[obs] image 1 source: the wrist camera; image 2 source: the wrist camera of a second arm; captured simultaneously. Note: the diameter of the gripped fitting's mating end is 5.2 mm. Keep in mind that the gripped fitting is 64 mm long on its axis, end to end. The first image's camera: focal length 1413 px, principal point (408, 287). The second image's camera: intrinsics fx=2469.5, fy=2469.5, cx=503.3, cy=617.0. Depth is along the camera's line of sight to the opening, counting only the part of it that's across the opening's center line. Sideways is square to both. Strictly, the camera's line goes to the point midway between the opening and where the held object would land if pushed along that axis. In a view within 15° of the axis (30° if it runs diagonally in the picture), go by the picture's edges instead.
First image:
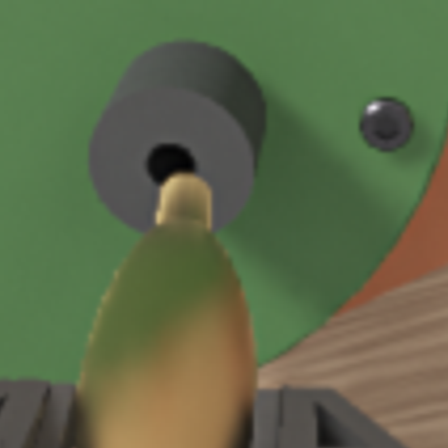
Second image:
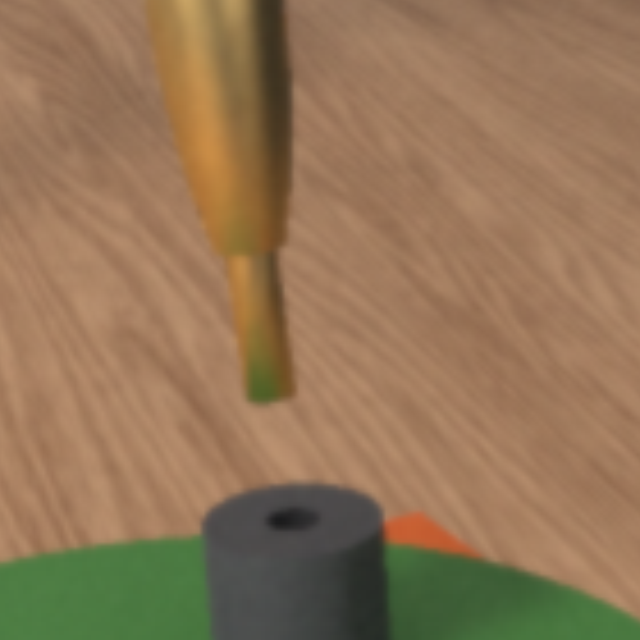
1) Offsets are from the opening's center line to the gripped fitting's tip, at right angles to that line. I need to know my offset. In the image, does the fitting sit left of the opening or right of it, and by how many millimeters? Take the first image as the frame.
Right of it, 2.5 mm

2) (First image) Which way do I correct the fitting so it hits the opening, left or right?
left

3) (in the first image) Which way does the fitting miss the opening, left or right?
right

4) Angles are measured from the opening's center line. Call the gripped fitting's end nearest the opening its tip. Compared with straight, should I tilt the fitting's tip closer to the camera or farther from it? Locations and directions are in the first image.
Closer to the camera.

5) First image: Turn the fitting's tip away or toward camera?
toward

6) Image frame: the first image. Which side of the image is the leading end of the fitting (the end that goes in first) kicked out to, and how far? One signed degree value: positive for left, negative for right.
4°

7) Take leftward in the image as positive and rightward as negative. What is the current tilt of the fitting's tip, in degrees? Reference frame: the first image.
4°

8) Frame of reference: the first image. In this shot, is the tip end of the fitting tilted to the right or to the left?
It's tilted to the left.

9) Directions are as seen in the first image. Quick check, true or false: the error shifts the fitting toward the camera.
True

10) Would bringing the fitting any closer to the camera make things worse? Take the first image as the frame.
Yes
